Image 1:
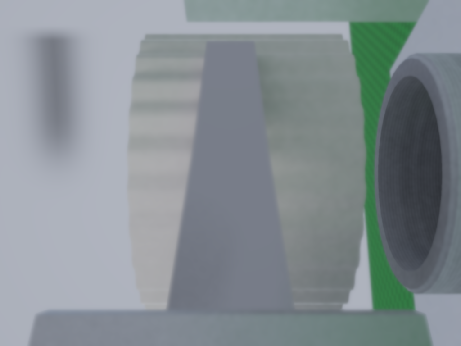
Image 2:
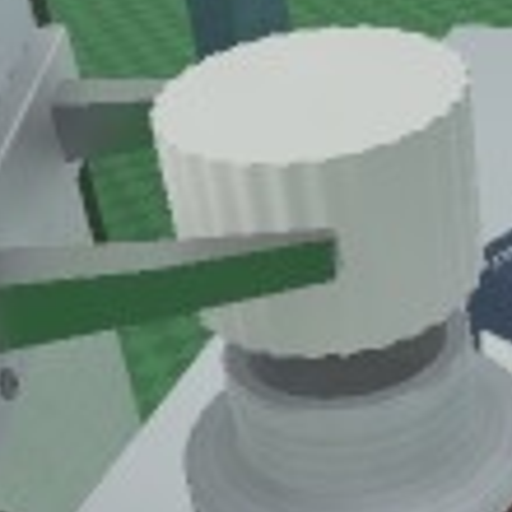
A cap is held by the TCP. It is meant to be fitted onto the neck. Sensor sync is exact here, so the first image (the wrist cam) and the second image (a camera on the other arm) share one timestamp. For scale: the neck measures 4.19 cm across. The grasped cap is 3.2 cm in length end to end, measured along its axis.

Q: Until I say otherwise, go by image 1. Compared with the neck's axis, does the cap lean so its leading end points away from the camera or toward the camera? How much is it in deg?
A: away, 0.1°
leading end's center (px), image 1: (332, 171)
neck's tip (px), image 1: (404, 173)
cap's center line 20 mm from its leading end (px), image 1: (219, 171)
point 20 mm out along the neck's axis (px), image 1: (291, 173)
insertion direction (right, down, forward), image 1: [1.00, 0.00, 0.00]
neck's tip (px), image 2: (345, 337)
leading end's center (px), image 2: (336, 272)
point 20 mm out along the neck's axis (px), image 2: (329, 233)
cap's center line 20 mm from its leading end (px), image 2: (320, 161)
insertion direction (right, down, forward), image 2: [0.12, 0.82, 0.57]
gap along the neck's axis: 12.8 mm
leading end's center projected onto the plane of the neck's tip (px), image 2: (346, 337)
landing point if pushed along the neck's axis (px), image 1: (404, 171)
